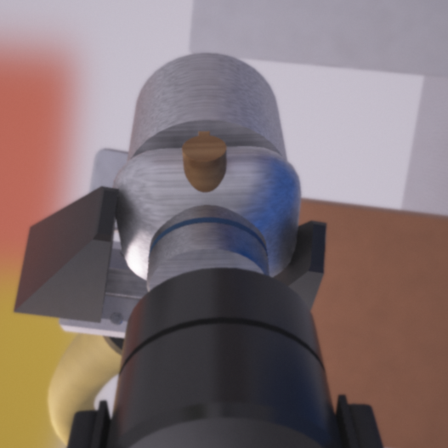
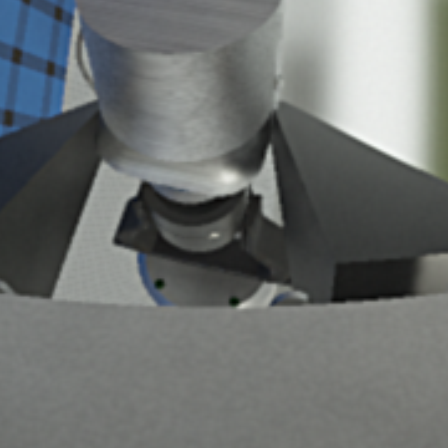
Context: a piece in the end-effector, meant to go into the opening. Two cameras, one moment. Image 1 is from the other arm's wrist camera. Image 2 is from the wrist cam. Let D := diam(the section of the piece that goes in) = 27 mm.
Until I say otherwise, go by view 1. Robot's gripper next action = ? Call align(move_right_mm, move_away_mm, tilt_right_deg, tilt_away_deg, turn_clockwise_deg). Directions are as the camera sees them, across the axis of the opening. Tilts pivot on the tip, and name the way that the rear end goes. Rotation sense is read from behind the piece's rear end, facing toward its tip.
align(2.3, -4.8, 0, 9, 0)
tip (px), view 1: (208, 290)
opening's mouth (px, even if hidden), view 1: (220, 341)
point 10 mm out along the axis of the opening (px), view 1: (219, 304)
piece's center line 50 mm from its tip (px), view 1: (207, 153)
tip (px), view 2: (191, 164)
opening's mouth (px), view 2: (193, 176)
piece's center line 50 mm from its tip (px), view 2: (182, 39)
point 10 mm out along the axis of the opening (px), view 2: (191, 163)
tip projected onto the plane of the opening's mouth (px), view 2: (196, 191)
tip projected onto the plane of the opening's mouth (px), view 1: (208, 359)
